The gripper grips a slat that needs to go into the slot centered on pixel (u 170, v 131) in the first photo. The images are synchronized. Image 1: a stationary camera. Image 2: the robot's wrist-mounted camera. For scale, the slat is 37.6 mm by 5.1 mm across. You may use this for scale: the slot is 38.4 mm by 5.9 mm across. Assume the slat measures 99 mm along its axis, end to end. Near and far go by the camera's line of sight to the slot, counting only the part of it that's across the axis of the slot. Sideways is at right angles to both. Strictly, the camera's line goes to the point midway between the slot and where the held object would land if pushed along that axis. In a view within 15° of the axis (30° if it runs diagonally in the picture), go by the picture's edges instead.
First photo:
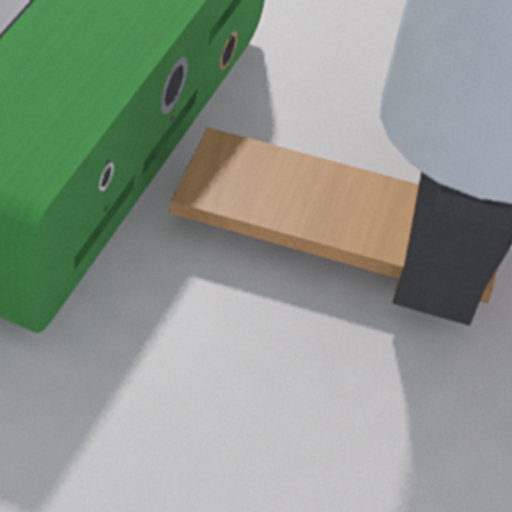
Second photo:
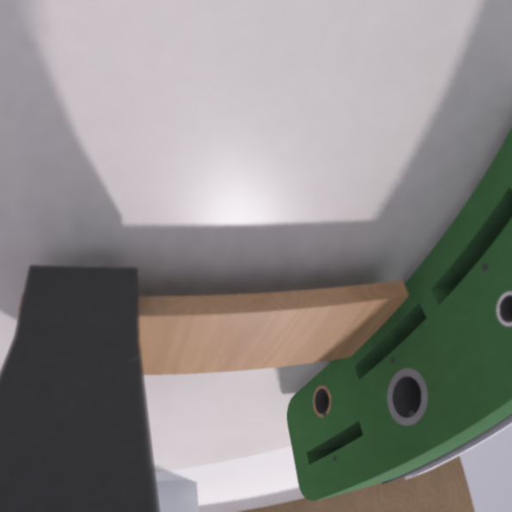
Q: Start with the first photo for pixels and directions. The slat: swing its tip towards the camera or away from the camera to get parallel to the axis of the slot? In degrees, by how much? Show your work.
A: If it were straight, the slat would be seen about 75° from end-on
It's seen about 80° from end-on
Its rear end leans 80 - 75 = 5° away from the camera, so its tip points towards the camera
So: Away, 5°
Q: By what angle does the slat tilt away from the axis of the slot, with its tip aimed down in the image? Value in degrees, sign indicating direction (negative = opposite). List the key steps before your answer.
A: Tip at (188, 168)
50 mm back along its center line: (342, 211)
If it were straight, that would be at (336, 226)
The difference has a component of 15.9 px up in the image
At about 3.3 px/mm, that's 15.9 / 3.3 = 4.8 mm
Its rear end leans asin(4.8 / 50) = 6° that way, so its tip points down in the image
So: 6
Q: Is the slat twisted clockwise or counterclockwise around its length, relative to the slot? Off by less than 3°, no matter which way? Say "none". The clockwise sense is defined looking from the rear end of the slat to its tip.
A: Clockwise
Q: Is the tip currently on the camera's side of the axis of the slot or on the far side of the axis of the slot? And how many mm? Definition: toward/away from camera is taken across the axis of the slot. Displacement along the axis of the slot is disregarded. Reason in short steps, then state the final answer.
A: The first photo: tip at (188, 168), slot at (170, 131)
The second photo: tip at (375, 322), slot at (387, 345)
Let g be the gap along the axis, d the offset away from the first photo's camera, and s the offset downward in the first photo
s ≈ 8.9 mm
In the first photo it looks 9.5 mm out along the axis: 0.96 g + 0.28 d = 9.5
In the second photo it looks 3.7 mm out along the axis: 0.73 g + 0.65 d - 0.22 s = 3.7
Solving: g = 10.9 mm, d = -3.6 mm
So: Camera's side, 3.6 mm
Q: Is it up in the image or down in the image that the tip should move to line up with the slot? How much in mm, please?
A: Up, 8.9 mm
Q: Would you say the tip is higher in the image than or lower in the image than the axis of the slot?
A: Lower
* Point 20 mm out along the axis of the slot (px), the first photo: (227, 153)
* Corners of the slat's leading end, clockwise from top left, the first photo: (206, 126), (205, 138), (169, 212), (170, 200)
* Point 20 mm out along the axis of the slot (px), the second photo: (340, 350)
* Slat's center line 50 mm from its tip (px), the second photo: (217, 339)
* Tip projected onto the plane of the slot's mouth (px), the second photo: (399, 320)
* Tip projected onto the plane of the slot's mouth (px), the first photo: (157, 156)
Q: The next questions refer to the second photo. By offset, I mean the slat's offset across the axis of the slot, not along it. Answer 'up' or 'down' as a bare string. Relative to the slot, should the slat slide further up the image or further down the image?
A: down
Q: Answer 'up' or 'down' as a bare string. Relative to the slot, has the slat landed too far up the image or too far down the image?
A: up
